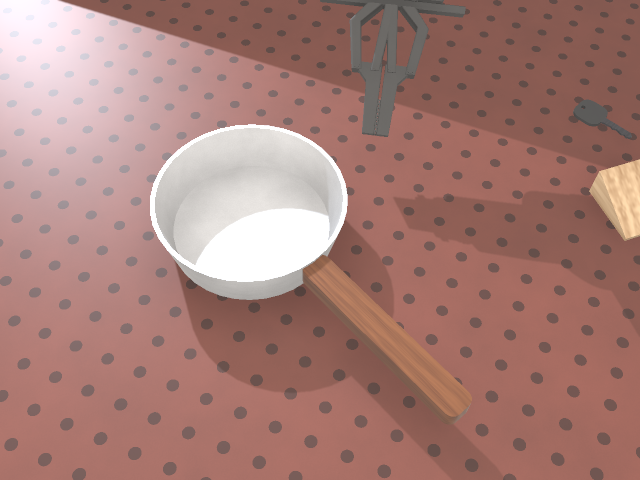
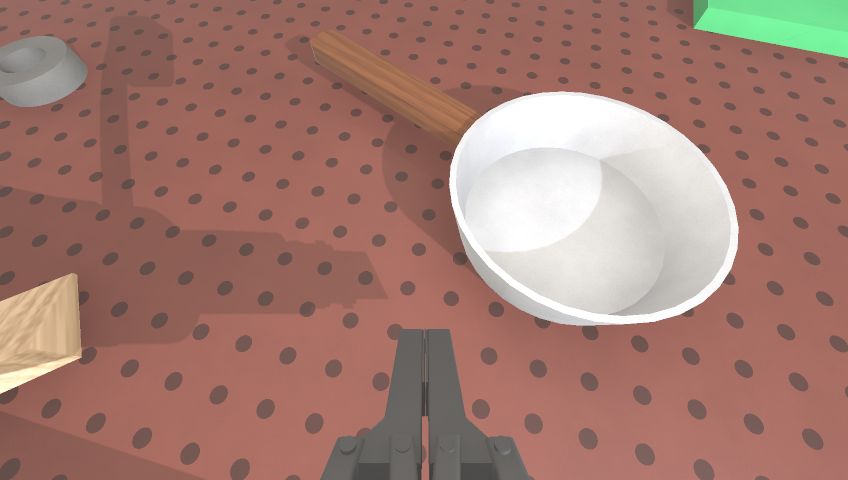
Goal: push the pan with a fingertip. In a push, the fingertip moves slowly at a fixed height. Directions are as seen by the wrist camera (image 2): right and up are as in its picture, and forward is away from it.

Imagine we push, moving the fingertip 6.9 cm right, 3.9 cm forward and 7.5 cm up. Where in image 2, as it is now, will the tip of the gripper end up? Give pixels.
[550, 185]

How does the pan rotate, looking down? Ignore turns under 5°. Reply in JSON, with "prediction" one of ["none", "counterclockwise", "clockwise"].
{"prediction": "none"}

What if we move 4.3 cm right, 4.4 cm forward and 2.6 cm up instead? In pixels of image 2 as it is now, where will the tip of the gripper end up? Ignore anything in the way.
[501, 275]
